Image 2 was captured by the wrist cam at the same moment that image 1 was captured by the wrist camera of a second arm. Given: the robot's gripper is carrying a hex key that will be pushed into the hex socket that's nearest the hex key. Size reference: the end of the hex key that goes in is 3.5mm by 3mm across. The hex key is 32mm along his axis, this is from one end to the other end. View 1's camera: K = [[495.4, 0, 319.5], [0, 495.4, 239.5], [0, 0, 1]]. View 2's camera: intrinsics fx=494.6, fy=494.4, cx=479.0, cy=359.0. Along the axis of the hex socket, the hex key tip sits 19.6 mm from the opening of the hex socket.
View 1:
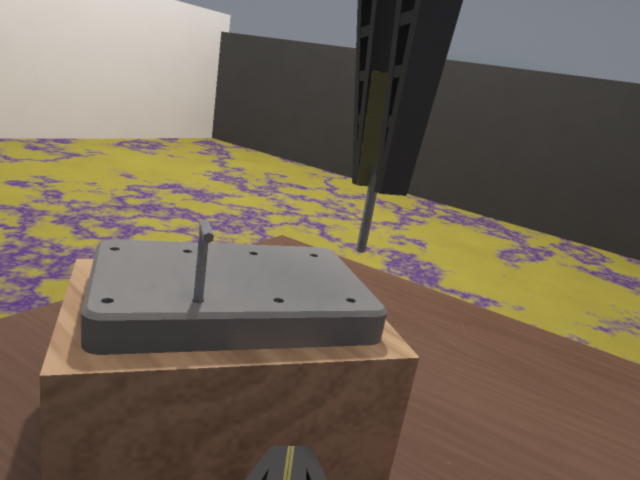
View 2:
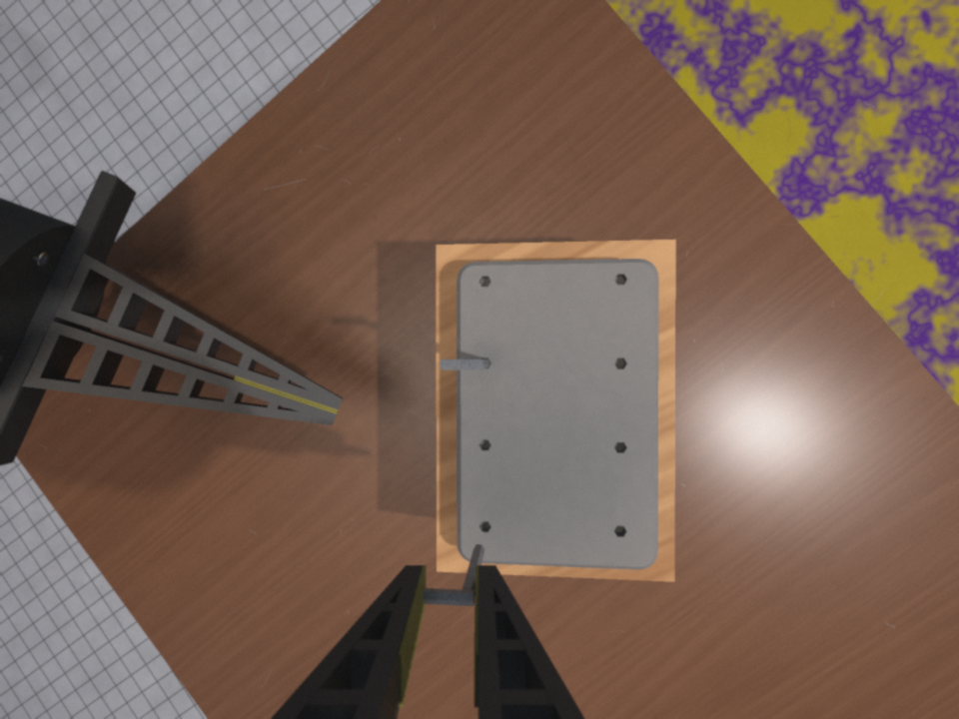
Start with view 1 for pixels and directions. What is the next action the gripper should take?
It's lined up and straight, so guide it straight in.
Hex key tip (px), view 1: (360, 251)
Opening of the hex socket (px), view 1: (350, 300)
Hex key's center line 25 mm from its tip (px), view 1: (373, 184)
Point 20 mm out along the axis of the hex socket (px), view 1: (360, 250)
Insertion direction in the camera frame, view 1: [-0.16, 0.94, 0.31]
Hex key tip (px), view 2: (479, 549)
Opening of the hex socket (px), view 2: (485, 526)
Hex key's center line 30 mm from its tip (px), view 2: (467, 597)
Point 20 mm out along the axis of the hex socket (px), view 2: (479, 549)
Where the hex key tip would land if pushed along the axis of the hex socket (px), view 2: (484, 526)
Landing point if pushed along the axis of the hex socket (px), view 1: (350, 300)
